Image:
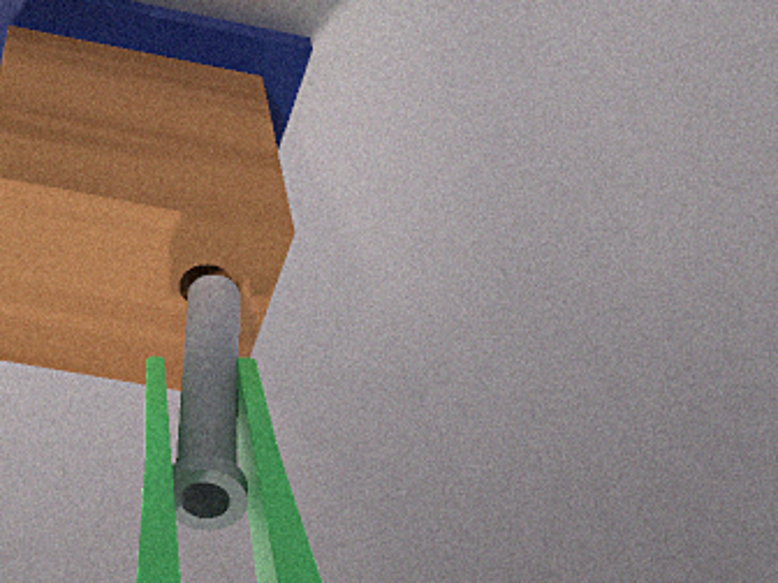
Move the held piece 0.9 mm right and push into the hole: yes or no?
No. That move goes the wrong way. Tilt the held piece's back end 5.4 degrees right, pivoting on its tip. Move the held piece 0.9 mm left. Then push it straight in.
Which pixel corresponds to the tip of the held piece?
(213, 295)
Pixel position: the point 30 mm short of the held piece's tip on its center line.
(205, 484)
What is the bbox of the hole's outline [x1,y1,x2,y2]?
[179, 264, 232, 306]
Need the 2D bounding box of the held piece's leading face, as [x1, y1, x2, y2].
[188, 274, 239, 315]
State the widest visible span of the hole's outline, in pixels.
53 px
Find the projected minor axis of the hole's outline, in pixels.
42 px
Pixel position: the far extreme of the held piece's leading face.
(215, 315)
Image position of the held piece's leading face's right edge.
(239, 294)
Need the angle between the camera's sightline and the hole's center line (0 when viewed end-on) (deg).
38.5 degrees
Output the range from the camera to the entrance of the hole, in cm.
15.6 cm
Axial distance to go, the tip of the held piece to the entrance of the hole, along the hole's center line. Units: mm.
1.5 mm
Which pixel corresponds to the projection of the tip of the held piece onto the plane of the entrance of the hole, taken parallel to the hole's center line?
(212, 287)
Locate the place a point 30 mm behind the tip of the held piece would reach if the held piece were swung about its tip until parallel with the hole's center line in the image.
(234, 484)
